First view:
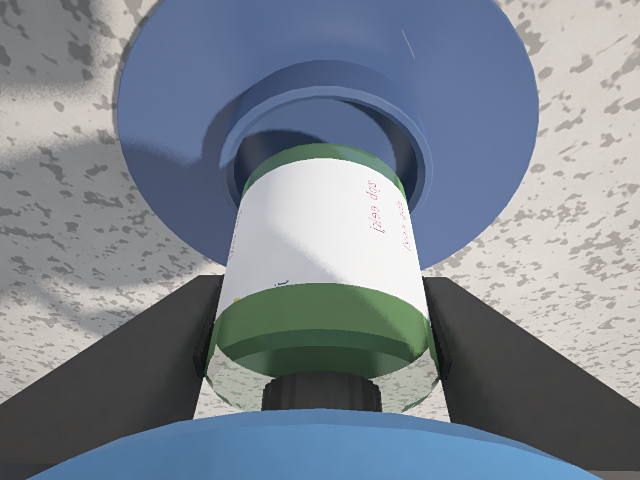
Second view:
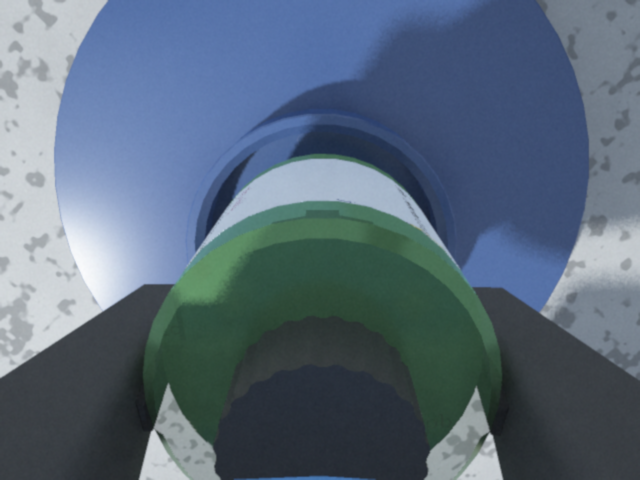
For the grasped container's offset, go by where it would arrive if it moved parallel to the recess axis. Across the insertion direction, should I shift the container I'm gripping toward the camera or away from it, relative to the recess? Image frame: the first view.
I should shift it toward the camera.
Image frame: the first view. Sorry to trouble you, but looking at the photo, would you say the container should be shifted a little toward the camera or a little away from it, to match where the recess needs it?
toward
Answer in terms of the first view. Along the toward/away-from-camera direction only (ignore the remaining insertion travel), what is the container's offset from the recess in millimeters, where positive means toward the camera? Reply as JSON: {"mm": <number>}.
{"mm": -1}
